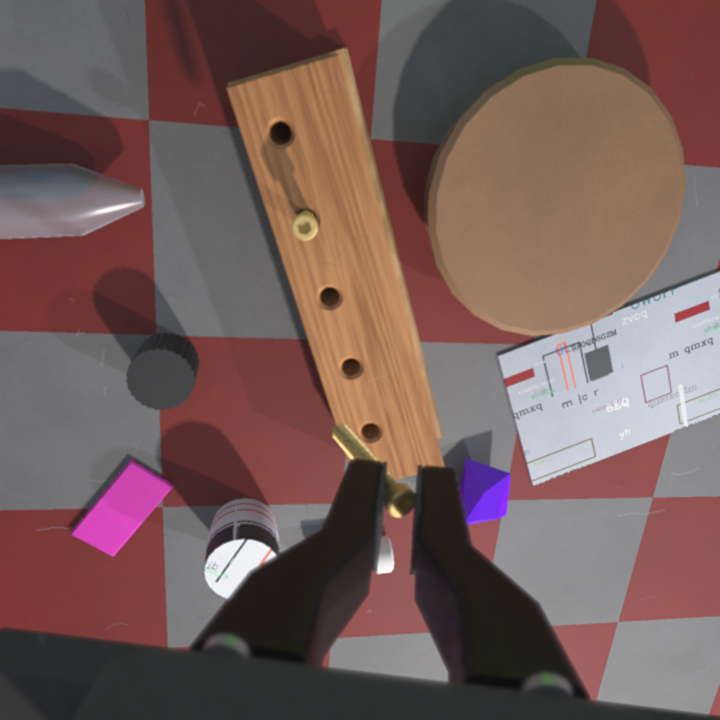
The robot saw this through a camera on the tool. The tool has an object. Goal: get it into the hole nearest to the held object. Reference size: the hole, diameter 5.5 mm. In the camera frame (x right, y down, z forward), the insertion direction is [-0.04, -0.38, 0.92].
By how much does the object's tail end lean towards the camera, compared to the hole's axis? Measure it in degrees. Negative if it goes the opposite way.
-2

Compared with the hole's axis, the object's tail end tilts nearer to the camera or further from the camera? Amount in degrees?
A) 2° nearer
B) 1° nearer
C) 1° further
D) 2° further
D

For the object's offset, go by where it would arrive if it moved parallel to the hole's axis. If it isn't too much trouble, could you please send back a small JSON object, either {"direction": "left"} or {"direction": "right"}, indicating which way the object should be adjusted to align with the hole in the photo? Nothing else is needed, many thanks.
{"direction": "right"}

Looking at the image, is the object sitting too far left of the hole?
Yes

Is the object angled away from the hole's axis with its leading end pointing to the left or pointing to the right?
Left

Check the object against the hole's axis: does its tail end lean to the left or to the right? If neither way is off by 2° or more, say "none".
Right

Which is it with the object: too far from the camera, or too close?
Too far from the camera, 1.4 mm.

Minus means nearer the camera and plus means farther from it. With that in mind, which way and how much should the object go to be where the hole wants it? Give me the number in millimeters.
-1.4 mm
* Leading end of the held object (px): (339, 430)
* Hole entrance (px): (351, 368)
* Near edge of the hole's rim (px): (350, 359)
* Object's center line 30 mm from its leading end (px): (401, 502)
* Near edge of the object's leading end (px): (339, 423)
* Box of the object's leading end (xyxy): [331, 423, 346, 437]
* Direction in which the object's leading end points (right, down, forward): [-0.43, -0.37, 0.83]

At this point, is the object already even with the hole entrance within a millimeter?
No
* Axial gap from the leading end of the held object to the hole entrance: 33.2 mm
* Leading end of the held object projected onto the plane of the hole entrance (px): (337, 373)
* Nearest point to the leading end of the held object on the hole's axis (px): (355, 424)
